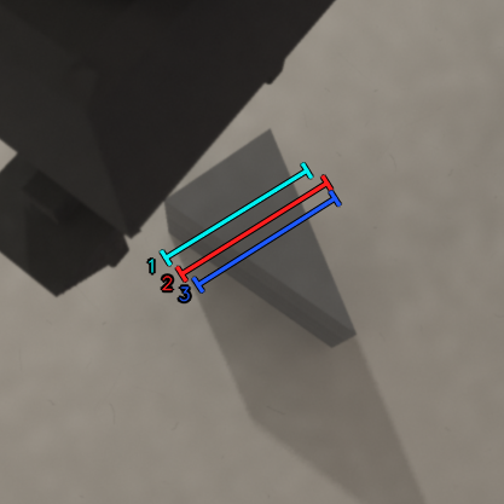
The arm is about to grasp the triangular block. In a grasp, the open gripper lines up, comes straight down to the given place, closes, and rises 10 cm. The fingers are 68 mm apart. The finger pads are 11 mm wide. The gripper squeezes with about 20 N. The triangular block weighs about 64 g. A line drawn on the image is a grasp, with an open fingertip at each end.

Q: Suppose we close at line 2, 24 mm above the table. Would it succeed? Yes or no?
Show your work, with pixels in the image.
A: Open fingertips: (181, 274) and (327, 183)
Way in: clear.
The fingers overlap it by 12 mm from their tips.
Width at the pads: 36 mm
Once gripped, the pads press on it about 15° from head-on.
Weight: about 64 g
Center of mass: (256, 233), 1 mm horizontally from the middle of where it's gripped
The pads can hold that.
Answer: Yes
